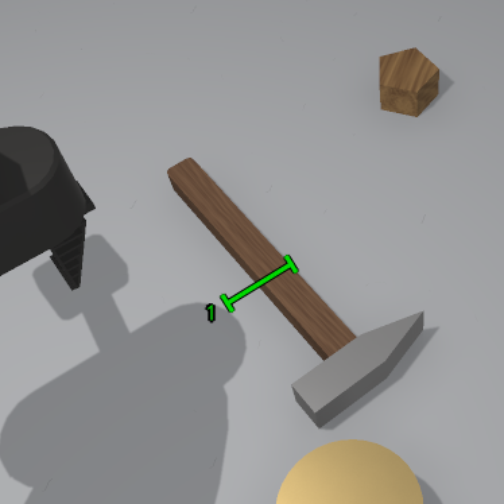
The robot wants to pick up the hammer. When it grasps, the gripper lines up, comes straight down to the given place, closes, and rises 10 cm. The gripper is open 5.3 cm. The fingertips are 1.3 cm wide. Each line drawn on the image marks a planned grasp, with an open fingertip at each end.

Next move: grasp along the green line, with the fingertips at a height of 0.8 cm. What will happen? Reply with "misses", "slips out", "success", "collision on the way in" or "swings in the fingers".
swings in the fingers
